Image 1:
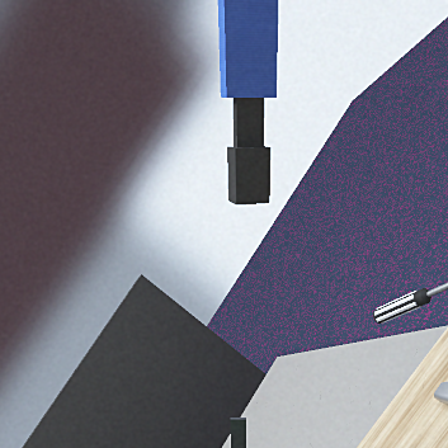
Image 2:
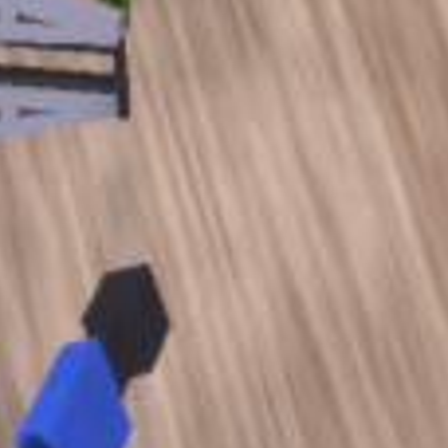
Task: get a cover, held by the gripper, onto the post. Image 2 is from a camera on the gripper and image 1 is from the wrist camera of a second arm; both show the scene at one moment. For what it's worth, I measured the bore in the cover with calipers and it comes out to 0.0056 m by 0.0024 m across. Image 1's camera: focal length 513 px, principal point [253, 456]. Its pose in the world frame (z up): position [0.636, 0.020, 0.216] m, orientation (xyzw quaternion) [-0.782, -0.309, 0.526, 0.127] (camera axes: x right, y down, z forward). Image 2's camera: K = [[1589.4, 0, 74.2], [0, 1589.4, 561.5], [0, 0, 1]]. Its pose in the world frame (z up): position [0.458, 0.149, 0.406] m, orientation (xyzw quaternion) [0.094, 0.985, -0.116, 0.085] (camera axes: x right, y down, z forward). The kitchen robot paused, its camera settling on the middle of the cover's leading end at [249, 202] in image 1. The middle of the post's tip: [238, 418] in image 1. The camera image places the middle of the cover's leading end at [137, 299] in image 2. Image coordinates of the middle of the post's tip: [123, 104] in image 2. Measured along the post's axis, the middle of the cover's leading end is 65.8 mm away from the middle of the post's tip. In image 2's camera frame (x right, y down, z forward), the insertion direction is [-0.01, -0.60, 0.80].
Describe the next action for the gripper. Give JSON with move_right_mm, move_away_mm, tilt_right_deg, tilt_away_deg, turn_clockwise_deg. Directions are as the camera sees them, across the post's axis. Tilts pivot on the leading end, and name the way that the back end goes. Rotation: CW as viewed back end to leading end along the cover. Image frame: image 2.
{"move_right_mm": 0.4, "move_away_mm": -3.8, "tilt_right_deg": 14, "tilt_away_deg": 1, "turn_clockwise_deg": 21}

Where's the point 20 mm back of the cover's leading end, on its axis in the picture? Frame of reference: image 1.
[248, 120]

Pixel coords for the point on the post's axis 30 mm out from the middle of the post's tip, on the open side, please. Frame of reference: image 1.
[237, 327]

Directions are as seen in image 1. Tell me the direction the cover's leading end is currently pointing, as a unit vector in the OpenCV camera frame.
[0.00, 0.82, 0.58]

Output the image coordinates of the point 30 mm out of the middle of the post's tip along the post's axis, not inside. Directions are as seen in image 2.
[129, 173]

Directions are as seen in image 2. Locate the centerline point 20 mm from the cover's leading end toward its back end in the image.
[107, 367]

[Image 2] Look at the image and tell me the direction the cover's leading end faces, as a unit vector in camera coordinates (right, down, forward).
[0.24, -0.58, 0.78]

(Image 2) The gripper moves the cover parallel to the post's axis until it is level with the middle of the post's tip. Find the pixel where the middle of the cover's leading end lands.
[123, 125]

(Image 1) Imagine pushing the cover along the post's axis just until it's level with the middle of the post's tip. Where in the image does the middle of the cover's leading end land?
[249, 418]
